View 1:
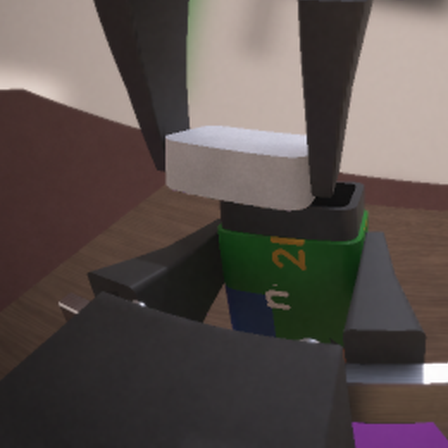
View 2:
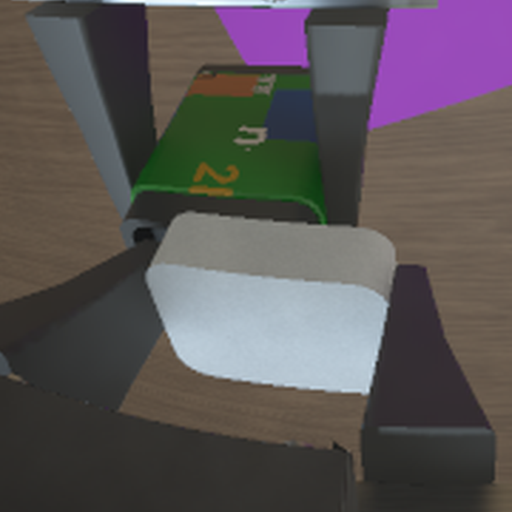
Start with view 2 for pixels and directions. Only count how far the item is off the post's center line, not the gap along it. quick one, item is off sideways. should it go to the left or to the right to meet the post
to the left
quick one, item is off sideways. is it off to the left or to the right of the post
to the right
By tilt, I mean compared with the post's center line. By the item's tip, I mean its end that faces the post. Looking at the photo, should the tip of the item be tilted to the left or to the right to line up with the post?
To the left.
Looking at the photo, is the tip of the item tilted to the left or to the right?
To the right.
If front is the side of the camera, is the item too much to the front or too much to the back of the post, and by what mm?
Too much to the front, 7.0 mm.
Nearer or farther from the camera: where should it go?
farther
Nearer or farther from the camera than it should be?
nearer
